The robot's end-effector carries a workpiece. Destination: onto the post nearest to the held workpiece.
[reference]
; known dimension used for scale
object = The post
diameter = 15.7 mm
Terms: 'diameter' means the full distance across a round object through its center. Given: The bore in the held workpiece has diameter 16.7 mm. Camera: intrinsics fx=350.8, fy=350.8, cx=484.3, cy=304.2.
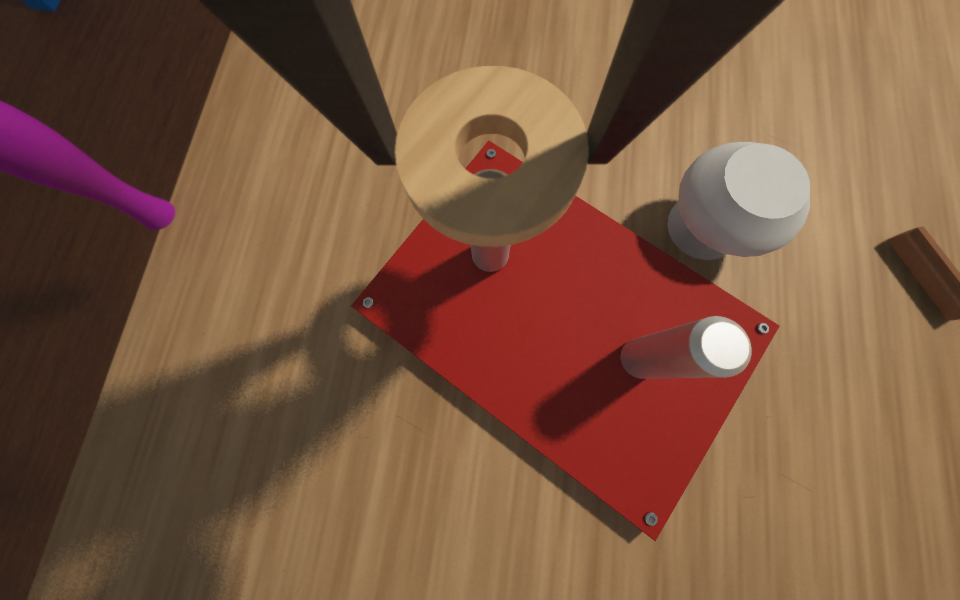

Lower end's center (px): (491, 163)
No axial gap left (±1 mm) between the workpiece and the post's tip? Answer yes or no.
No
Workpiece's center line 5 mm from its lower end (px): (491, 150)
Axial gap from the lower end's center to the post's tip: 12.1 mm
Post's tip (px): (490, 189)
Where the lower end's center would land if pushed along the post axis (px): (491, 189)
